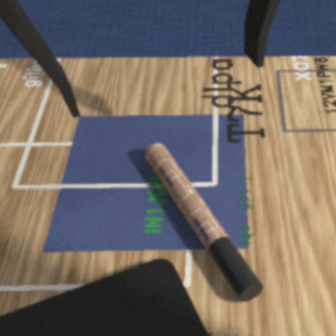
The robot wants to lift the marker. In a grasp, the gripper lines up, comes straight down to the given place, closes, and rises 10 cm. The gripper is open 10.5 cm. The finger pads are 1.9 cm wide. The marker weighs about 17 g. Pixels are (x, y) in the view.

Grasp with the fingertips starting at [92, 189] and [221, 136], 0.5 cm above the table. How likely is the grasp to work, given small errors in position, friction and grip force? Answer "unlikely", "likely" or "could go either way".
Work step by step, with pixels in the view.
Way in: clear.
The fingers overlap it by 1.1 cm from their tips.
Width at the pads: 1.6 cm
Once gripped, the pads press on it head-on.
Weight: about 17 g
Center of mass: [198, 215], 6.4 cm horizontally from the middle of where it's gripped
The pads can hold that.
Answer: likely
